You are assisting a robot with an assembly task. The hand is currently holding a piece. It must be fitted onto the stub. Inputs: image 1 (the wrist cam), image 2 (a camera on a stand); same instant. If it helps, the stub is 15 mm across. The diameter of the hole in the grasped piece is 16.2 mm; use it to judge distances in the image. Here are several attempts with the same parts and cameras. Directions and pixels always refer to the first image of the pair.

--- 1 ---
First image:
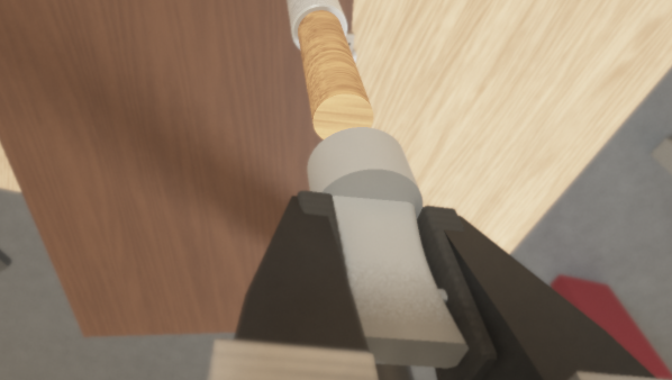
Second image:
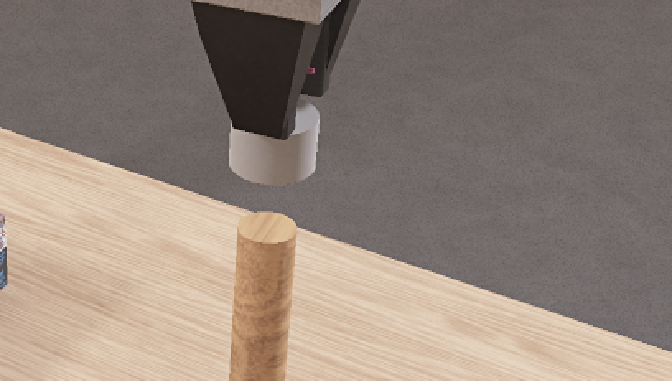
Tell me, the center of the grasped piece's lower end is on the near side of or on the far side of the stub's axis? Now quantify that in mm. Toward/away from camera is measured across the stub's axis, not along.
0.0 mm

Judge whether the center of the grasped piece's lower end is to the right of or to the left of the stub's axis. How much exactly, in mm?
0.0 mm

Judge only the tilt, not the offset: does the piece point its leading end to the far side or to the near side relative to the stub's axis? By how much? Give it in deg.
0 degrees

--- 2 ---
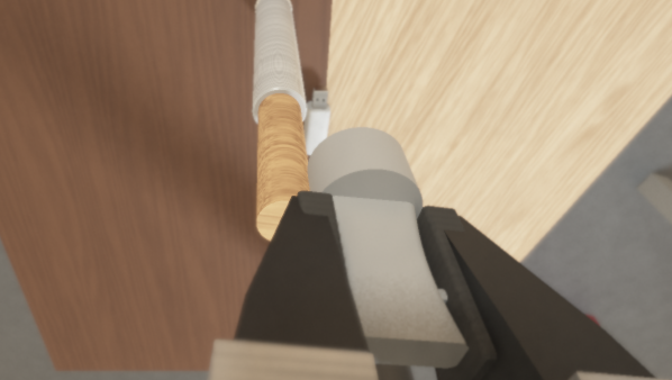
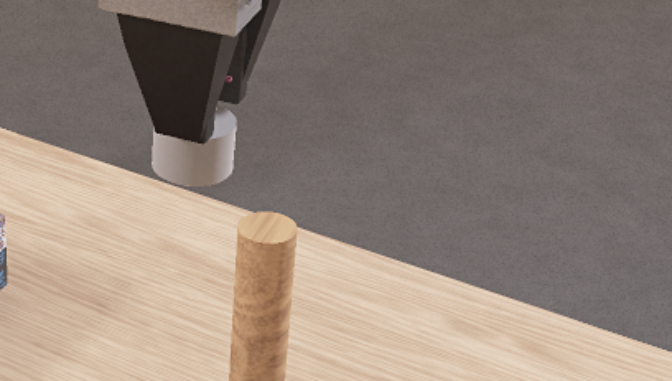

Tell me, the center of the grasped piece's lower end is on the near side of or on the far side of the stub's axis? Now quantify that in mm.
20.0 mm to the near side

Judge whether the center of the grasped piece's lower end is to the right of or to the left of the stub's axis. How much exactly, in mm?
18.0 mm right

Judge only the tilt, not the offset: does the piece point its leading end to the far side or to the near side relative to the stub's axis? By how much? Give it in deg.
2 degrees to the near side

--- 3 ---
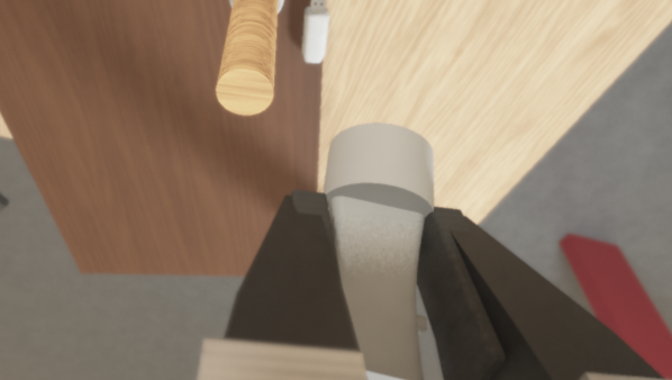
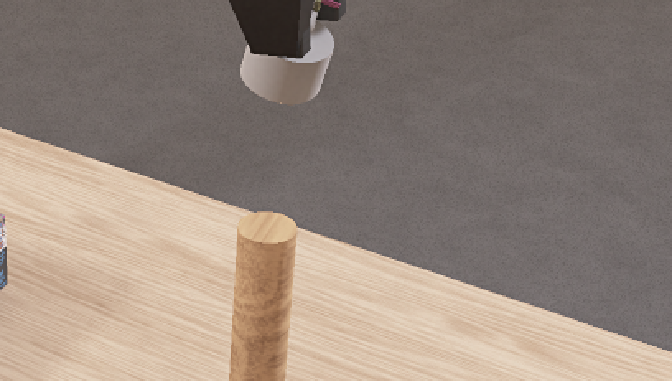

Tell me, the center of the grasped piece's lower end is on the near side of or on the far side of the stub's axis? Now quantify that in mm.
2.3 mm to the near side

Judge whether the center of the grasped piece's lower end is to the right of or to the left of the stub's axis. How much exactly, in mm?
30.6 mm right

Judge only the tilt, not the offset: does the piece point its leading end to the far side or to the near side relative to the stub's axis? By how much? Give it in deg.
12 degrees to the near side

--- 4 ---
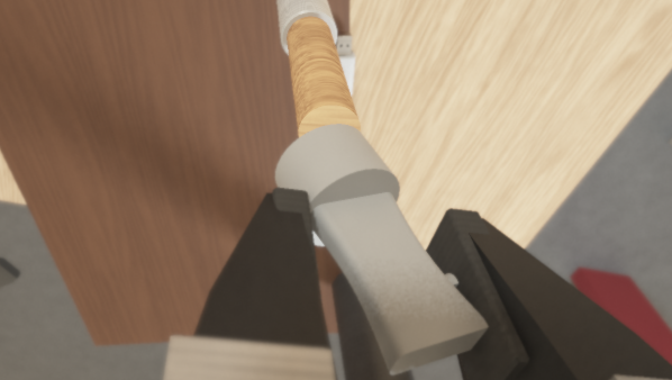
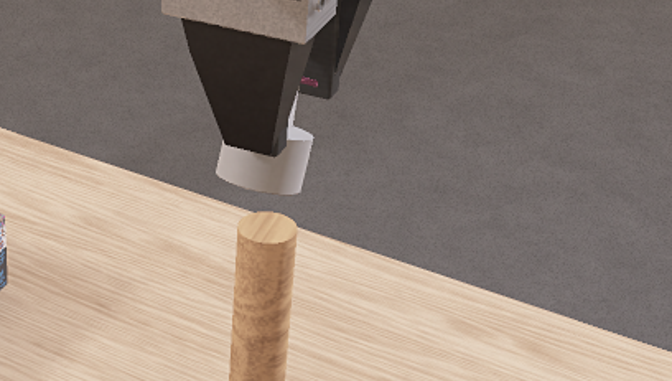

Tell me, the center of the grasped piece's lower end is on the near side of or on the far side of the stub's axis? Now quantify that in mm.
3.1 mm to the near side

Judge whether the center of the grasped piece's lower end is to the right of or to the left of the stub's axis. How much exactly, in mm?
3.3 mm left

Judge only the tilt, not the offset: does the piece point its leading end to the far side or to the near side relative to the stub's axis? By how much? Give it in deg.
10 degrees to the near side
